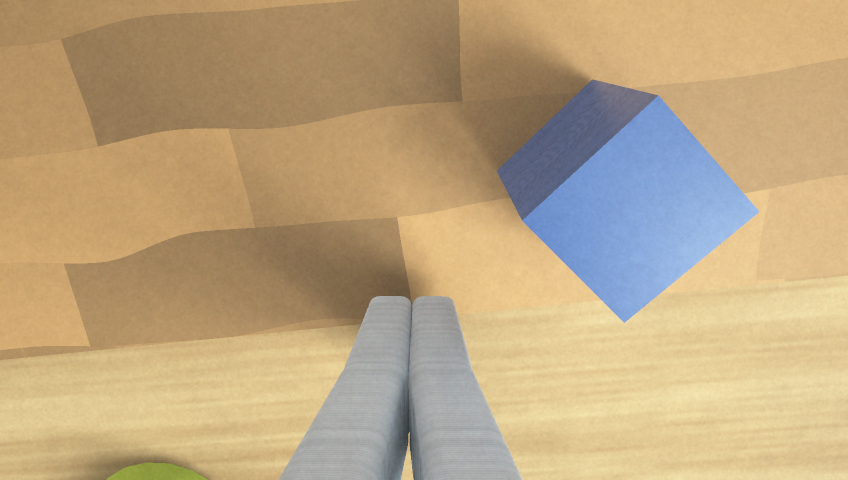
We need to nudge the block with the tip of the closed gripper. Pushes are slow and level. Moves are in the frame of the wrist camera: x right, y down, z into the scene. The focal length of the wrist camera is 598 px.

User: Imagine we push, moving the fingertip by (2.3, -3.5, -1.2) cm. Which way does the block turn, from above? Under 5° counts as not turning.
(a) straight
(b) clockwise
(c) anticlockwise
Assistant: b
